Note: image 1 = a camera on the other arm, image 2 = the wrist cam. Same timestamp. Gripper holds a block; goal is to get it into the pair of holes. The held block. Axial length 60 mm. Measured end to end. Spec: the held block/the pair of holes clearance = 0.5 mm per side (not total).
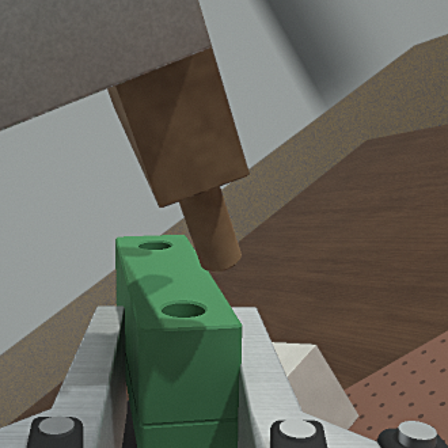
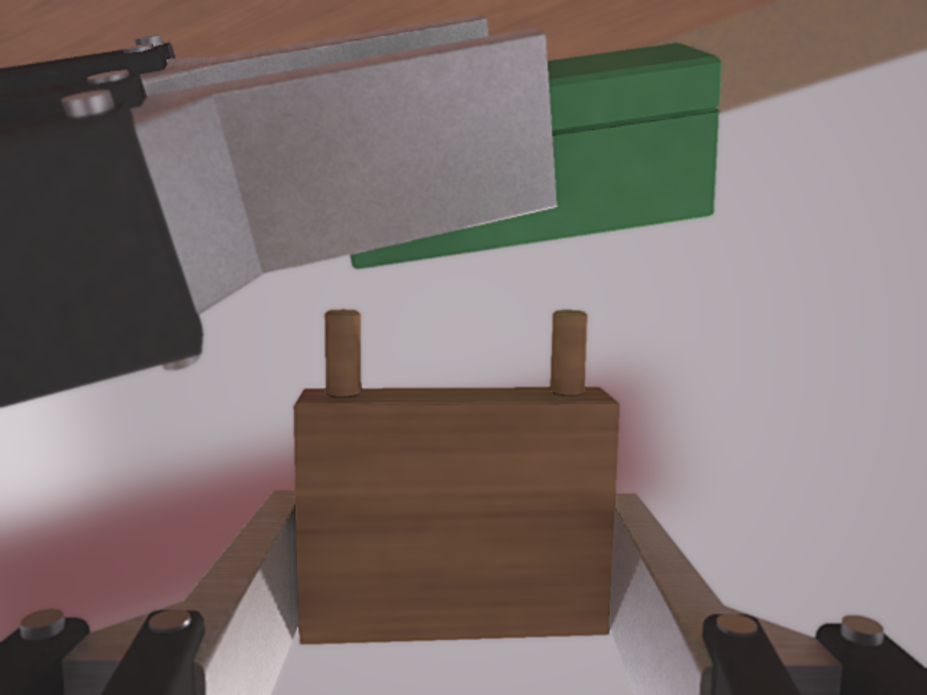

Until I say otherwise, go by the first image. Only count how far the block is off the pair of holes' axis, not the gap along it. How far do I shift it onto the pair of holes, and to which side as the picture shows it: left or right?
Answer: 5.0 mm to the left

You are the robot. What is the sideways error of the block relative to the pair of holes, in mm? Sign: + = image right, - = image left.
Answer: +5.0 mm

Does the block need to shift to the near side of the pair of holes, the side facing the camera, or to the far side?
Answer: far

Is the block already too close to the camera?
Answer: Yes

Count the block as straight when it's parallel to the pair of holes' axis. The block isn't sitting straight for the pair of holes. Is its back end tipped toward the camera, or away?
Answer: Toward

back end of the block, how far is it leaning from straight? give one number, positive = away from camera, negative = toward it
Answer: -12°

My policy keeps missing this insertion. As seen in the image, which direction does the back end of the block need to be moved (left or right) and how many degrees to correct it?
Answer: Right, 18 degrees

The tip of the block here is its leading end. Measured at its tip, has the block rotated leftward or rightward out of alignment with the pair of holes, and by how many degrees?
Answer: Rightward, 18°

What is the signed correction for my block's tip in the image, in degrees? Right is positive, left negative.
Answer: -18°

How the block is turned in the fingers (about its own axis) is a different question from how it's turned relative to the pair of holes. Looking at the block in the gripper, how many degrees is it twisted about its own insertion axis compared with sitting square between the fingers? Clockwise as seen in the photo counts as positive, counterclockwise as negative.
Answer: 4°

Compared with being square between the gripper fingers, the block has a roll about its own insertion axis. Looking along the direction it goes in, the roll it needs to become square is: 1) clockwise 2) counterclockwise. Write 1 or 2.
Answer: 2
